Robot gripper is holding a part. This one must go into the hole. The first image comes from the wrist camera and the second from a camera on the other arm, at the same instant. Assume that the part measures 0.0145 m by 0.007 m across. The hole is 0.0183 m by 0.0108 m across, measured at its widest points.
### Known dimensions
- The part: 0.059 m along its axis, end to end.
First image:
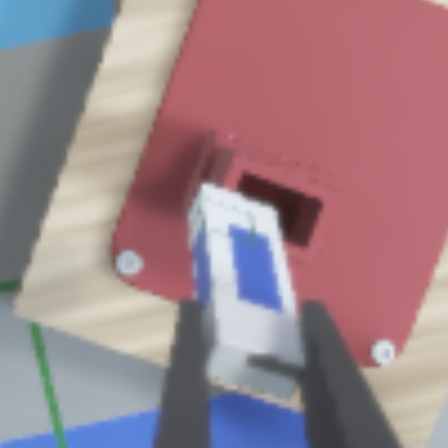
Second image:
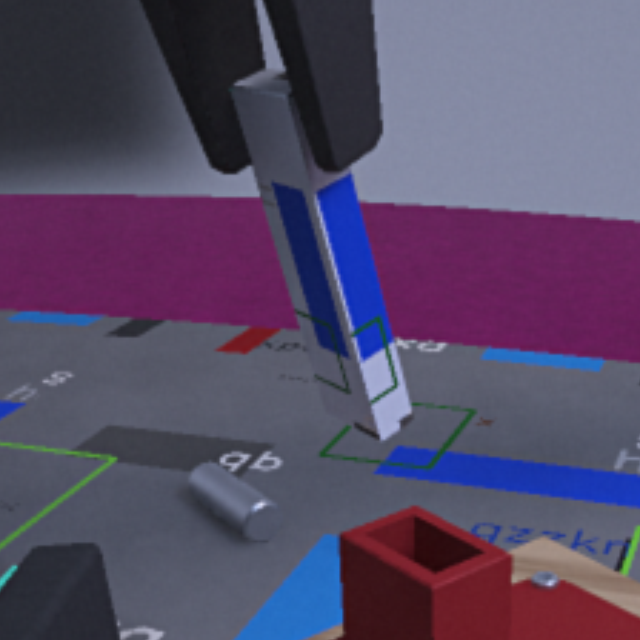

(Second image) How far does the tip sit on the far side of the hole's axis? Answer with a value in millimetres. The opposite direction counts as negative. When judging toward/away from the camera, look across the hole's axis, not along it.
8
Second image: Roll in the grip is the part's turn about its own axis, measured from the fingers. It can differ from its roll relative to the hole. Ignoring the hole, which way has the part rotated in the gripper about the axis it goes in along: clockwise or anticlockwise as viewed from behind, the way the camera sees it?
clockwise
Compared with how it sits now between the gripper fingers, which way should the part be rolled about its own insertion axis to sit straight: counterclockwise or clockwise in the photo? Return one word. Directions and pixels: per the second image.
counterclockwise
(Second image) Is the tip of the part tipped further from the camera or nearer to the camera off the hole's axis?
Further
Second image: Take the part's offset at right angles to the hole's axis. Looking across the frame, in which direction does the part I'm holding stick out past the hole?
To the left.
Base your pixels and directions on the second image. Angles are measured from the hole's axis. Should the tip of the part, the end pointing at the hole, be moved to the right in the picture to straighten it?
No
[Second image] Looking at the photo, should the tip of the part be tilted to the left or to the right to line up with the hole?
To the left.
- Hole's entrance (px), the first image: (274, 210)
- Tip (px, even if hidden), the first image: (231, 209)
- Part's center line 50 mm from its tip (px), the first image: (250, 342)
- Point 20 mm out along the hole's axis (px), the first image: (290, 222)
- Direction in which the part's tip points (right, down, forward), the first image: [0.00, -0.46, 0.89]
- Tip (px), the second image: (369, 418)
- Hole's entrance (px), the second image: (423, 542)
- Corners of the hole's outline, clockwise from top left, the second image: (363, 533), (413, 514), (485, 552), (435, 573)
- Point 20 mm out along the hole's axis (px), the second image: (422, 429)
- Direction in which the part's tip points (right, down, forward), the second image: [0.16, 0.74, 0.65]
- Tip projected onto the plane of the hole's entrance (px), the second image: (372, 521)
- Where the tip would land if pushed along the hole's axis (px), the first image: (220, 199)
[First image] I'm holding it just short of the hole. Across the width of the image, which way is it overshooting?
To the left.
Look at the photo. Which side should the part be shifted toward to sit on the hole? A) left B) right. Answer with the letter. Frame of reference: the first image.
B
